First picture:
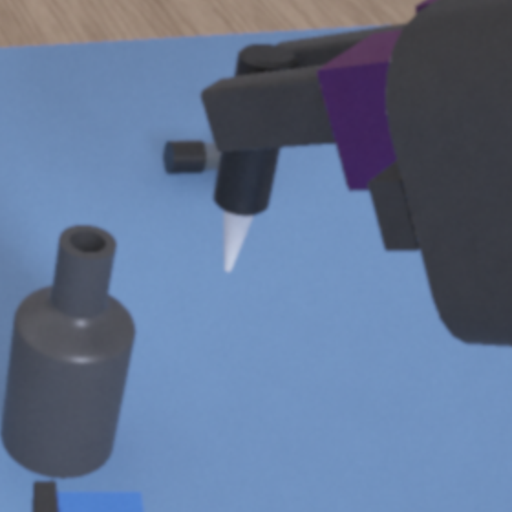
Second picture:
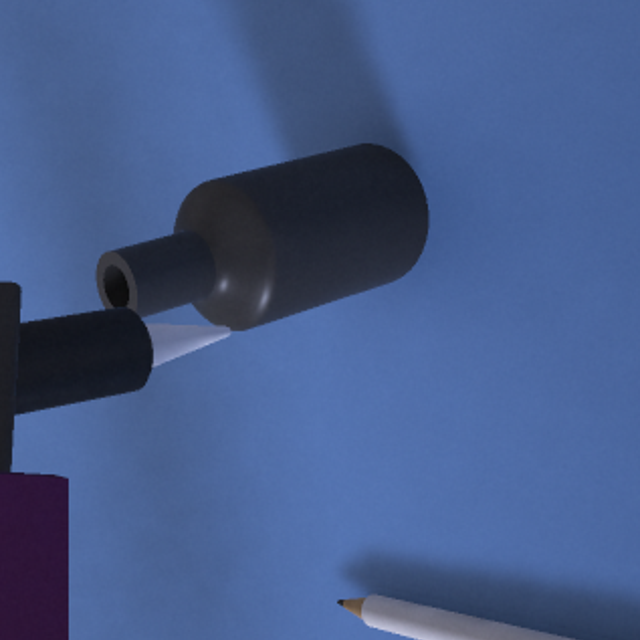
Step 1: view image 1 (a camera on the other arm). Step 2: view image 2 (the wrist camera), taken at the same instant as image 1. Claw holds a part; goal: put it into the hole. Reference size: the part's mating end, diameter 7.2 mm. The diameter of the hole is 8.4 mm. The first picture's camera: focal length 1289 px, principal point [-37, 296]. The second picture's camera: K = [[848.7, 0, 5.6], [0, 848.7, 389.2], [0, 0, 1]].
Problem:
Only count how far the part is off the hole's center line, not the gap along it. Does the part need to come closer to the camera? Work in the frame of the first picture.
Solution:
No.

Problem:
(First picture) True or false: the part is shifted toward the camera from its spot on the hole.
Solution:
True

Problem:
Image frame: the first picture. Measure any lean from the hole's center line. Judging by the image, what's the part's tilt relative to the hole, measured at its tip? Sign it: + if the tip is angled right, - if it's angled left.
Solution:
2.3°

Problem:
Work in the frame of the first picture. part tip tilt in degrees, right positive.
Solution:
2.3

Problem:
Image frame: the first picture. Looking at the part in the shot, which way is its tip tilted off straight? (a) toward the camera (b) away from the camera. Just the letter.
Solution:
a

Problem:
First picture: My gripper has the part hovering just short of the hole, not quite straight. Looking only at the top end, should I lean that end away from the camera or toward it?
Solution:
Toward the camera.

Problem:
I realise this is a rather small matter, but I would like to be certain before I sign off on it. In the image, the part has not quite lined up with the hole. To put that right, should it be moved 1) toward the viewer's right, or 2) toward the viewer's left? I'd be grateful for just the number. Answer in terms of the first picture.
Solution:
2

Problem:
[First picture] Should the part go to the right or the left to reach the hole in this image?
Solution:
The left

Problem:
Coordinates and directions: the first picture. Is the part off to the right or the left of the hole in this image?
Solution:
The right
